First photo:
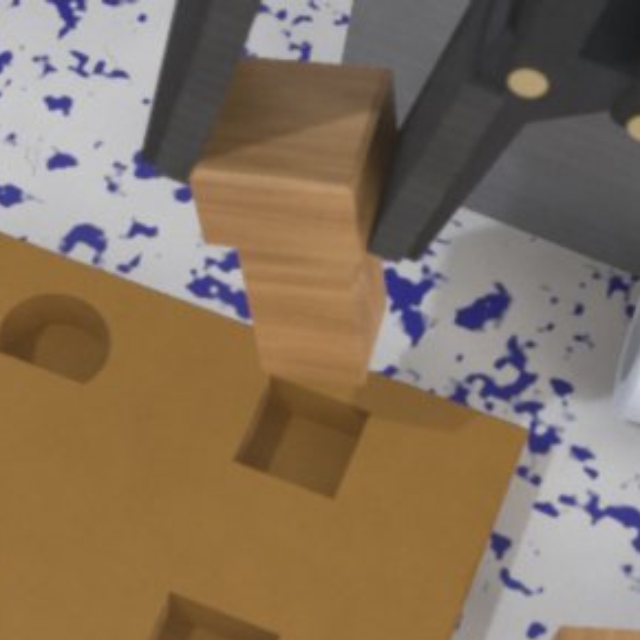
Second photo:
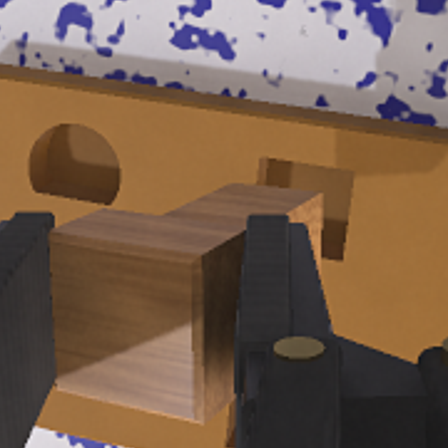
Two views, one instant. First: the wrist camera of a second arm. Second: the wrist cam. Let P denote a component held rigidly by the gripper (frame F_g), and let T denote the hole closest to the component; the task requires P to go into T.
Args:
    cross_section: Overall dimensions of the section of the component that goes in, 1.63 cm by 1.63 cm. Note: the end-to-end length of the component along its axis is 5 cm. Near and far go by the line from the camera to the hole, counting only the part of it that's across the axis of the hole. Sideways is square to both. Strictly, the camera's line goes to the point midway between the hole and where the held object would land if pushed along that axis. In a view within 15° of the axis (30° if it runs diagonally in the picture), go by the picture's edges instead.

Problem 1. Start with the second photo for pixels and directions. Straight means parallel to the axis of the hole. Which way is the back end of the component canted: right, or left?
It's canted left.

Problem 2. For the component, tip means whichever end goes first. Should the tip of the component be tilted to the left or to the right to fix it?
The tip should be tilted to the left.

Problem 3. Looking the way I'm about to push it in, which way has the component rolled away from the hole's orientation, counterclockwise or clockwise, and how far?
Counterclockwise, 6.5°.

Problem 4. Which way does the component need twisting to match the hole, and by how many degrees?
Clockwise, 6.5°

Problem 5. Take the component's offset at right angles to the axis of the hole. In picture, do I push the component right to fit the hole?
Yes

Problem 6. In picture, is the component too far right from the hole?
No

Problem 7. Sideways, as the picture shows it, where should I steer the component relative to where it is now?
Further right

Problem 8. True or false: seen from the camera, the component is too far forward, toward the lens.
True
